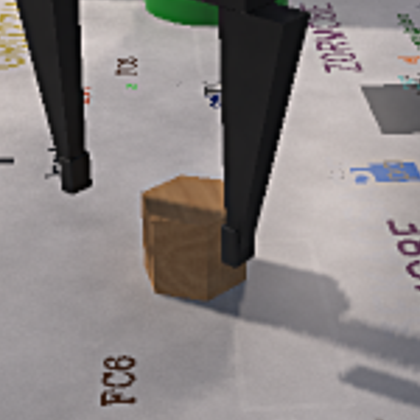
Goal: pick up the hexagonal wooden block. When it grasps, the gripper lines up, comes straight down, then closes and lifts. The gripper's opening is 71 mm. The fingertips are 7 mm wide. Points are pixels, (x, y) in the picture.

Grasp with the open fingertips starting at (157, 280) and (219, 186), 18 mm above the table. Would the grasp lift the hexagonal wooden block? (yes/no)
yes
